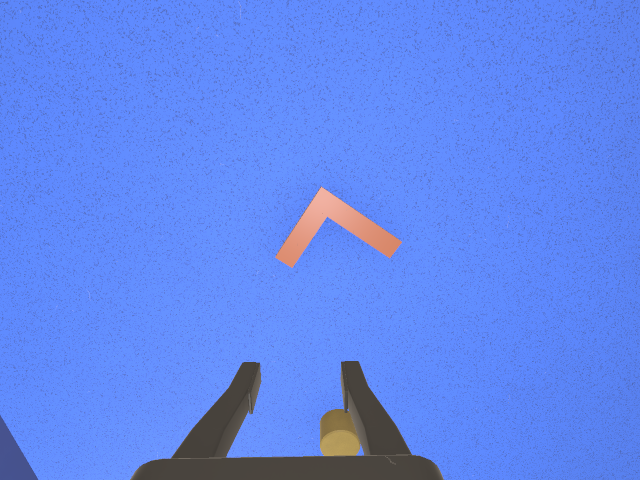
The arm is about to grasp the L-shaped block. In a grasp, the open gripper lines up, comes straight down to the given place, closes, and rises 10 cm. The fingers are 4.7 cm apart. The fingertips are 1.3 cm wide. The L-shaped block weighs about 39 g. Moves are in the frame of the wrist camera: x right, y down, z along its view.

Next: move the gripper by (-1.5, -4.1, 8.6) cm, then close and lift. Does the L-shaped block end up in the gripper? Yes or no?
No
